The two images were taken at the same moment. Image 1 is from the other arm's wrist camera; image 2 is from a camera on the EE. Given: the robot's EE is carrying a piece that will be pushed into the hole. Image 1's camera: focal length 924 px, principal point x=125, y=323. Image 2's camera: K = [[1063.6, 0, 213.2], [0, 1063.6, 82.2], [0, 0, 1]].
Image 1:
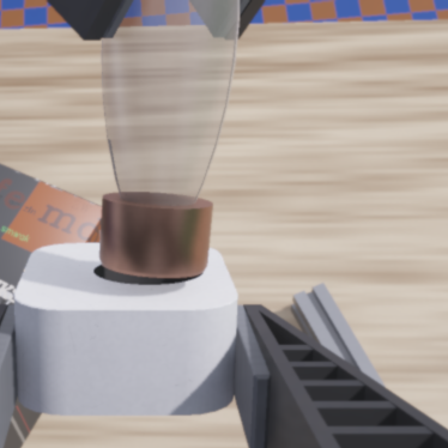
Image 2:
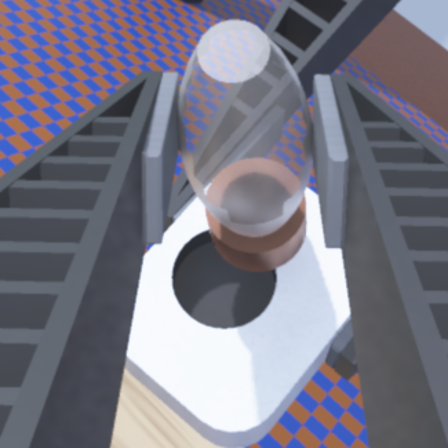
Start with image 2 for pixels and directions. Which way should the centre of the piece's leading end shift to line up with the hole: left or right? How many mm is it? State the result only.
left, 5.7 mm
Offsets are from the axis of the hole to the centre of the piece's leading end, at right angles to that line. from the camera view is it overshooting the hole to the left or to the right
to the right
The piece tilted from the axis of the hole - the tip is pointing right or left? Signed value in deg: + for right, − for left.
4.0
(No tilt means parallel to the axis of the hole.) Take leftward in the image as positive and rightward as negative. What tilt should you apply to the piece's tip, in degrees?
4.0°
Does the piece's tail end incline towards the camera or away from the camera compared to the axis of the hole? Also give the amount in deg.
away, 0.9°
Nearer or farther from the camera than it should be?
farther
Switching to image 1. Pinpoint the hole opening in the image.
x=148, y=270
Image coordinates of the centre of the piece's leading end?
x=152, y=265
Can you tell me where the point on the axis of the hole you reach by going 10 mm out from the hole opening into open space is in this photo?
x=148, y=209
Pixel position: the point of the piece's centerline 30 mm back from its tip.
x=168, y=58
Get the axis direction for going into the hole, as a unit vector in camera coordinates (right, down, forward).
[0.00, 0.95, 0.30]
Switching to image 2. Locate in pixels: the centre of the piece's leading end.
x=258, y=226
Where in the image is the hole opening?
x=224, y=276
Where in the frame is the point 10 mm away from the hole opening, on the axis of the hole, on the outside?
x=223, y=257
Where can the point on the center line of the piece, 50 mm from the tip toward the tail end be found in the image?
x=238, y=84
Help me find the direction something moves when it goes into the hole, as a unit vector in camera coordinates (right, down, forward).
[0.02, 0.47, 0.88]
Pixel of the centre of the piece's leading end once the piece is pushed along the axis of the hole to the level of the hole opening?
x=258, y=233
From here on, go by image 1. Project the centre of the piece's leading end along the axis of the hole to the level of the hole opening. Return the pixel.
x=152, y=286
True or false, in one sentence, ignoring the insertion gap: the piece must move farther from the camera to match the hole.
True, it must move farther from the camera.
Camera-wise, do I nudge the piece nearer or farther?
farther
